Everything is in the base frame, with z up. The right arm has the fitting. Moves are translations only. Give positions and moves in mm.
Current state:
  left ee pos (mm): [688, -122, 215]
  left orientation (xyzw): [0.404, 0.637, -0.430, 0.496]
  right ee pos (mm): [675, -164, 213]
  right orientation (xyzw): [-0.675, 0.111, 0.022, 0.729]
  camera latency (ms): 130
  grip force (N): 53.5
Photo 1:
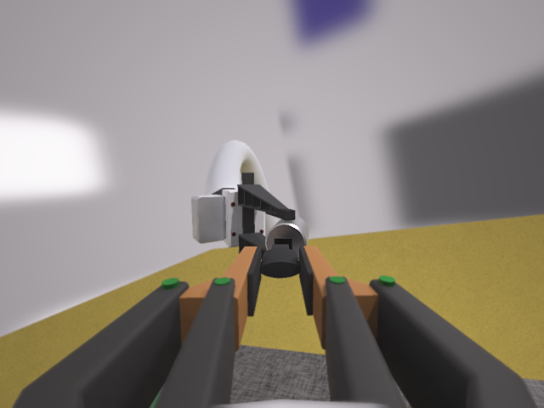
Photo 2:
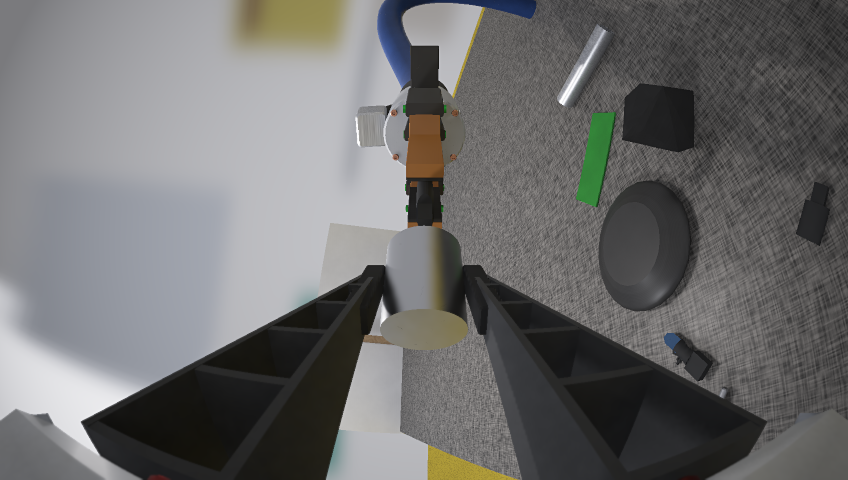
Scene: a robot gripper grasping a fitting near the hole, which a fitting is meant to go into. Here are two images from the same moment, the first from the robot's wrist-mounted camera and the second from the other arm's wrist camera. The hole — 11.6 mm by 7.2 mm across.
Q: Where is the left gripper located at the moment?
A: [688, -122, 215]

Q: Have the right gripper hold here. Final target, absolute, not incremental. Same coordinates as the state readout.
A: [675, -164, 213]
